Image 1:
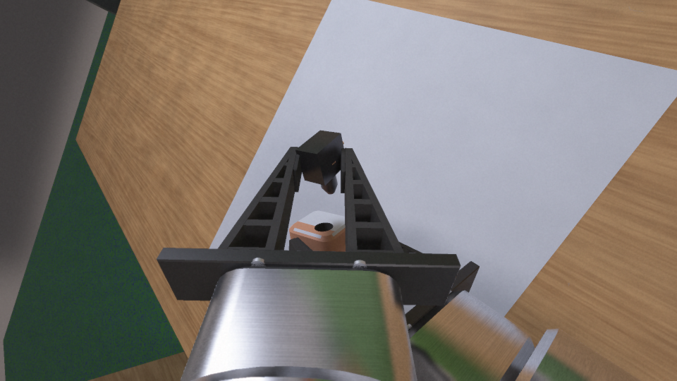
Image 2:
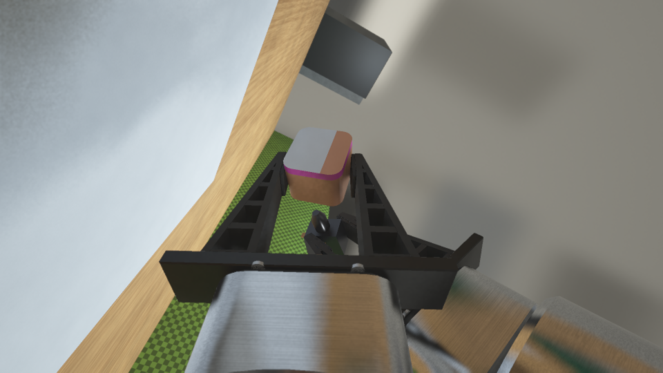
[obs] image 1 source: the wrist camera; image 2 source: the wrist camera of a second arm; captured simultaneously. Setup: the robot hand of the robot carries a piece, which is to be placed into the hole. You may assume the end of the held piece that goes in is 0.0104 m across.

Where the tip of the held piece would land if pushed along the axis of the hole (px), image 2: [312, 191]
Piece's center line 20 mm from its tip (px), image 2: [325, 231]
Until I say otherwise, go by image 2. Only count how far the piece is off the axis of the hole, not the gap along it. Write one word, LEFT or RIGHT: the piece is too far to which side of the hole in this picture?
LEFT
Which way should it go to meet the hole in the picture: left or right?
Right
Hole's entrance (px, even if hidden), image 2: [326, 191]
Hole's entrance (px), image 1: [323, 226]
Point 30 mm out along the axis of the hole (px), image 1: [318, 181]
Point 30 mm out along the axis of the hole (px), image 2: [329, 220]
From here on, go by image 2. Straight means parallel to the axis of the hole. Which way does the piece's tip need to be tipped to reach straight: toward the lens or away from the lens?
Toward the lens, by 10°.
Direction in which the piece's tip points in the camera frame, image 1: [0.18, 0.80, 0.58]
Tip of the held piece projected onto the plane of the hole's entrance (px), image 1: [334, 222]
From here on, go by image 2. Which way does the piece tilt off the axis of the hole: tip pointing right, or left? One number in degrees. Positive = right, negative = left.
-14
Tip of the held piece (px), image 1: [331, 191]
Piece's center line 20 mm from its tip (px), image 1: [324, 164]
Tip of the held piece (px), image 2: [315, 212]
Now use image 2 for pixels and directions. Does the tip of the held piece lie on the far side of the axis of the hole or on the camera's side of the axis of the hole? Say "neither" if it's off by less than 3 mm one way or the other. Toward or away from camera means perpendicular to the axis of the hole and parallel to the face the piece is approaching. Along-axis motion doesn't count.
neither
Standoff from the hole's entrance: 21.0 mm
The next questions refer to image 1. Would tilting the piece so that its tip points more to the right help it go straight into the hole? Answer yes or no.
no
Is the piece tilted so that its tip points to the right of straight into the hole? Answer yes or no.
yes
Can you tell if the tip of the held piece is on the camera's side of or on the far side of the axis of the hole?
Far side
